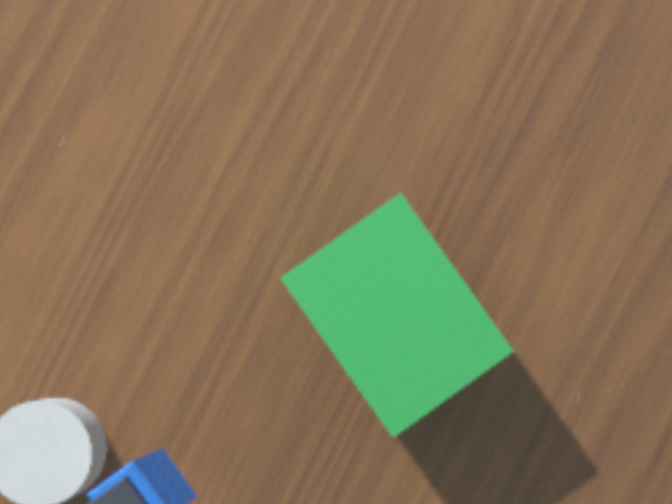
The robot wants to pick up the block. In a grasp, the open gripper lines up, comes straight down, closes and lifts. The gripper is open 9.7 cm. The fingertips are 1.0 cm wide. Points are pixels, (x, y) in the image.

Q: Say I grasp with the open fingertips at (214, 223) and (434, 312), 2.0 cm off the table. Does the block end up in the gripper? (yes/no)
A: no
